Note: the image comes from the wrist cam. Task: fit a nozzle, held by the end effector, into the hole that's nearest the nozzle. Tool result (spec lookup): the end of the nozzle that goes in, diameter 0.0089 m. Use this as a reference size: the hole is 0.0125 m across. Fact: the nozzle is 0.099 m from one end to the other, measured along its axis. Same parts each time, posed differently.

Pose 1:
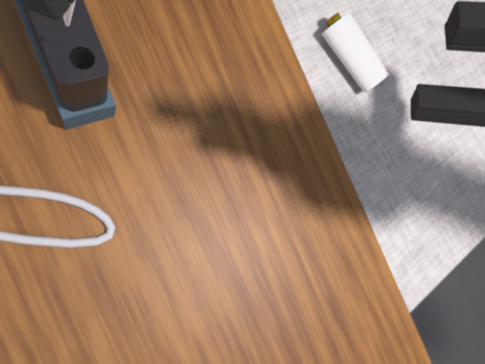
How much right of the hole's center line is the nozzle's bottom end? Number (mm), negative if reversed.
-4.8

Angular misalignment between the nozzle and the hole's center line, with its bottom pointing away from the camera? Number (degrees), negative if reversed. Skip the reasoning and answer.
9
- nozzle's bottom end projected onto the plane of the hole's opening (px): [71, 51]

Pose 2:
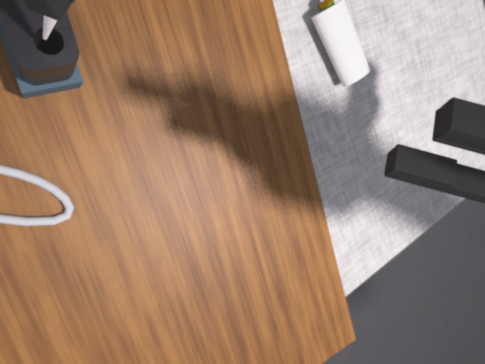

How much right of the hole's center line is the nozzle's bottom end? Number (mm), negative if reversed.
-1.7

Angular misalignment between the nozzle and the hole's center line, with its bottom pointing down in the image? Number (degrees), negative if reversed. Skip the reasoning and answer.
11
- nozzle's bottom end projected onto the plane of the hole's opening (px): [45, 43]

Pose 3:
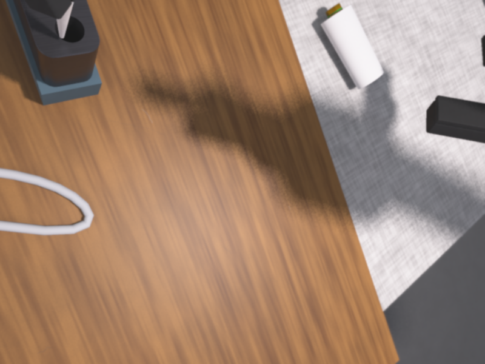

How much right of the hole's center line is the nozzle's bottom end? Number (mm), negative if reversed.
-3.3

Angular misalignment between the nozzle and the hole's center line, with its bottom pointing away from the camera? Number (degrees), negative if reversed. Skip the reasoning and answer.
-2
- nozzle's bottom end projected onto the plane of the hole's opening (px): [61, 40]
